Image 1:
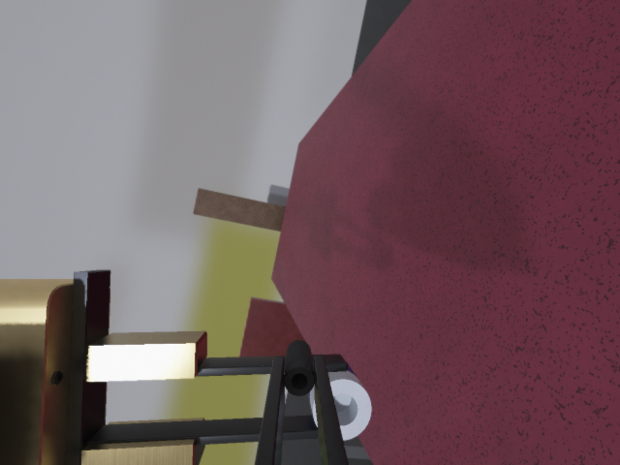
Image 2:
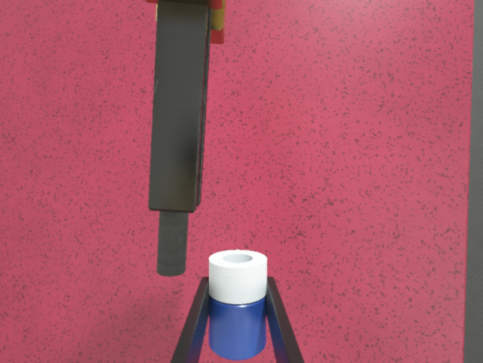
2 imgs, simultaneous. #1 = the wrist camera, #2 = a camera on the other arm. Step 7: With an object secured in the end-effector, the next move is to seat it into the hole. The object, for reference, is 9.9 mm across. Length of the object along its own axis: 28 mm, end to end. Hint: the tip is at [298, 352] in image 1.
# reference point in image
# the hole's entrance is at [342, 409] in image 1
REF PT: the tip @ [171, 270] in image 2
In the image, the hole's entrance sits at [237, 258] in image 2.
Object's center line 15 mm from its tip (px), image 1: [299, 366]
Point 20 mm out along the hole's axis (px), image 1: [352, 434]
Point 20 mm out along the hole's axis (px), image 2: [238, 210]
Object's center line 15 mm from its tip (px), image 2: [173, 228]
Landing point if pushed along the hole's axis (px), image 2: [171, 273]
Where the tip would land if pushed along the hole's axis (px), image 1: [298, 351]

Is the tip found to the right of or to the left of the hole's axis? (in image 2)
Left

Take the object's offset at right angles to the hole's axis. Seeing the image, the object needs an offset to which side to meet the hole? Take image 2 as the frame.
The right

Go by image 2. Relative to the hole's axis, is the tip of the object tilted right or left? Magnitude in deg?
3° left

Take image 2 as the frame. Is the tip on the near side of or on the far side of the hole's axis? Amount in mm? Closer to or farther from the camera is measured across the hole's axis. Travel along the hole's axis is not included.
15.1 mm to the near side

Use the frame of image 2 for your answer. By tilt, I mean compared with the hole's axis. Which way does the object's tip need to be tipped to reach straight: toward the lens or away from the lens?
Toward the lens, by 3°.
